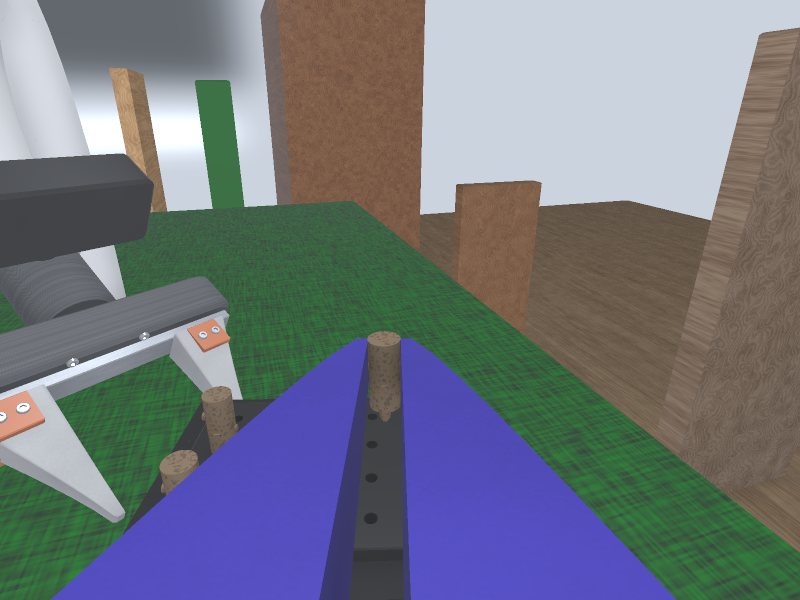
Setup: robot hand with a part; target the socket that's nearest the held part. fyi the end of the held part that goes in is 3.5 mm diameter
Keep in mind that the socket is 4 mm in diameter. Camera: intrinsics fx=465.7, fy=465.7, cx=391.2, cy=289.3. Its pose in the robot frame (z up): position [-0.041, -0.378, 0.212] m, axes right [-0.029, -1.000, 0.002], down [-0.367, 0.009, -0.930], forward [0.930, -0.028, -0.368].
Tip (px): (385, 419)
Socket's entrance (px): (371, 477)
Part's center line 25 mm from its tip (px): (384, 347)
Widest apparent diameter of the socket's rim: 12 px
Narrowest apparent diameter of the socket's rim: 9 px
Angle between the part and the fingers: 87°
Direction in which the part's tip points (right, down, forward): [0.01, 0.93, 0.36]
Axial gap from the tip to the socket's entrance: 22.7 mm
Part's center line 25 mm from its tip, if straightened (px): (385, 348)
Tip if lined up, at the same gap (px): (370, 420)
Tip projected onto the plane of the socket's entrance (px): (385, 477)
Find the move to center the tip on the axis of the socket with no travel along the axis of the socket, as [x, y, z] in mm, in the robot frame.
[0.0, 4.6, 0.0]
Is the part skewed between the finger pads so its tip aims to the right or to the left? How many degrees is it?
Right, 1°
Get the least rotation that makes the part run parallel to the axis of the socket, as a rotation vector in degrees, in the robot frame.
[1, -1, 0]
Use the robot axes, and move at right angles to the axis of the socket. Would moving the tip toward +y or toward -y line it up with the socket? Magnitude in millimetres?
+y, 4.6 mm
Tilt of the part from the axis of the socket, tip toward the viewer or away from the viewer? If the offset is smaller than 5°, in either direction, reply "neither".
neither
